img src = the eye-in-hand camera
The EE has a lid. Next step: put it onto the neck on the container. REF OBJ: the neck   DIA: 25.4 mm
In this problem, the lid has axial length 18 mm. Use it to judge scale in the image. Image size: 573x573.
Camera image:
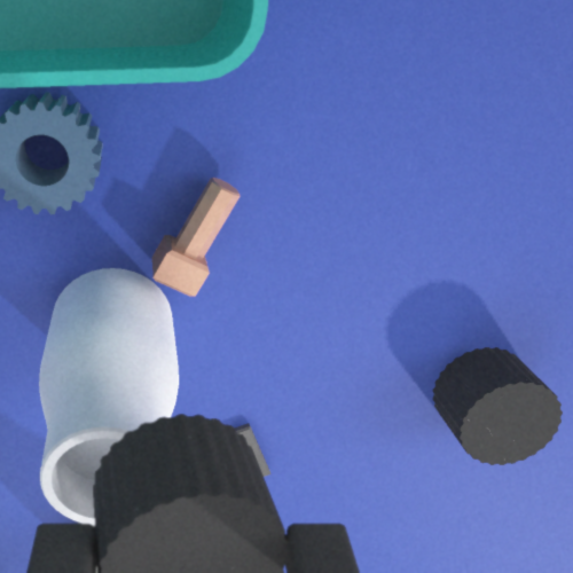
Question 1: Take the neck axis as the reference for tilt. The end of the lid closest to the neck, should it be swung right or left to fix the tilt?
It should be swung right.

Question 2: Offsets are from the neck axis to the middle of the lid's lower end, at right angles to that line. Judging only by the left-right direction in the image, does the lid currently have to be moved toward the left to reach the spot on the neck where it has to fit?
Yes

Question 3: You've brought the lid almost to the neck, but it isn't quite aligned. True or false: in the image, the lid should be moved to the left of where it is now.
True

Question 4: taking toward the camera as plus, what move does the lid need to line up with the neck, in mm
-8.9 mm
